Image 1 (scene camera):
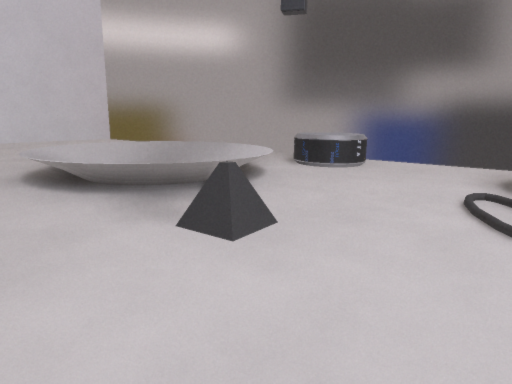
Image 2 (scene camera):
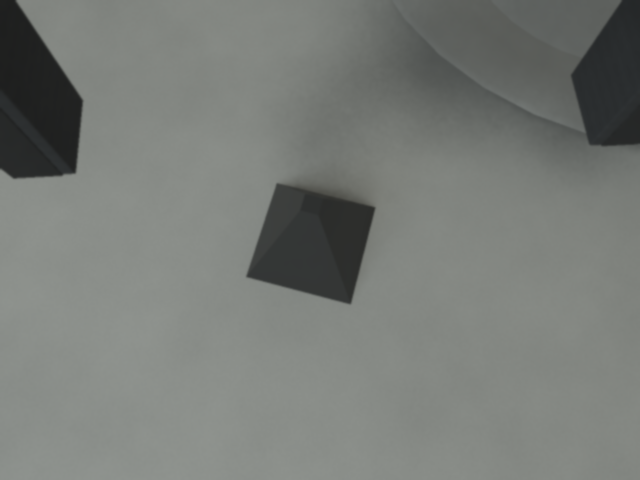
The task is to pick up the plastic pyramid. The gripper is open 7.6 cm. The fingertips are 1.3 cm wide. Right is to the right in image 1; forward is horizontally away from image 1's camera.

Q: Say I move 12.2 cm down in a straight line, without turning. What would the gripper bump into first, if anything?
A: The table
